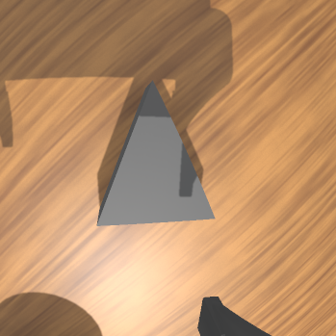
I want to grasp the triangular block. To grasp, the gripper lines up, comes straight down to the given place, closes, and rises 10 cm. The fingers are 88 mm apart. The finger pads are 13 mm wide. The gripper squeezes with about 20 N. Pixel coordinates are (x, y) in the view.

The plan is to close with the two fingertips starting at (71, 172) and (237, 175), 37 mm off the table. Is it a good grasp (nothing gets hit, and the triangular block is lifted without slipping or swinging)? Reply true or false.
false
